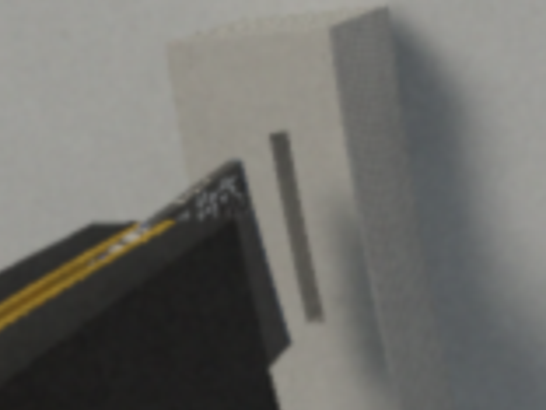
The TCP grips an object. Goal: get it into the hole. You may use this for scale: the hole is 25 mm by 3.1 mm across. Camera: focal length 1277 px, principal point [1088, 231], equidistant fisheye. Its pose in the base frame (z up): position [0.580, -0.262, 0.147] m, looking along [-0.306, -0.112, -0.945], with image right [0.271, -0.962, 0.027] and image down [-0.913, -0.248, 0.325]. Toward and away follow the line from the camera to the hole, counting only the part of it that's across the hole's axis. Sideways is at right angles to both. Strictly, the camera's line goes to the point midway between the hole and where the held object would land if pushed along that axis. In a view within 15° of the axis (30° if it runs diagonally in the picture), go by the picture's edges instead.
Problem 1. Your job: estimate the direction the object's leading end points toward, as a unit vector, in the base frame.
[0.10, 0.02, -0.99]
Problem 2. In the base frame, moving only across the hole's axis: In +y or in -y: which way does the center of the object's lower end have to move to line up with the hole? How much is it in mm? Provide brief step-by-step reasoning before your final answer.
Move down in the image ≈ 0.0 mm, along [-0.76, -0.66, 0.00]
Move away from the camera ≈ 0.0 mm, along [-0.66, 0.76, 0.00]
y: 0.0 × -0.66 + 0.0 × 0.76 = 0.0 mm
=> 0.0 mm
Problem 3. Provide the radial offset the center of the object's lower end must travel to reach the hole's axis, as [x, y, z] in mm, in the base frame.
[0.0, 0.0, 0.0]
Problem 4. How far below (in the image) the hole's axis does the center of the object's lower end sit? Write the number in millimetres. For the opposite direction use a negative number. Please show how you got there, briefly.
Leading end at [260, 253], hole at [296, 230]
Gap along the axis ≈ 8.6 mm
Pushed straight in, it lands at [296, 230]
Its miss has a component of 0.3 px down in the image
Scale that way ≈ 7.98 px/mm
Offset = 0.3 / 7.98 = 0.0 mm
=> 0.0
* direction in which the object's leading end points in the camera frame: [-0.02, -0.42, 0.91]
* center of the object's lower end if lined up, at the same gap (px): [260, 253]
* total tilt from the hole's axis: 6°
